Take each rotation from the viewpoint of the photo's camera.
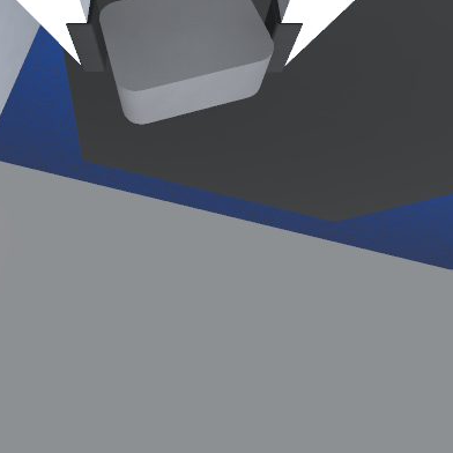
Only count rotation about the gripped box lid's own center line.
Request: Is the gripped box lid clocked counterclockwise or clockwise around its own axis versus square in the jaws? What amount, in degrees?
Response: 17° counterclockwise
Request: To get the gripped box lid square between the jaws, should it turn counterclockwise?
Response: no
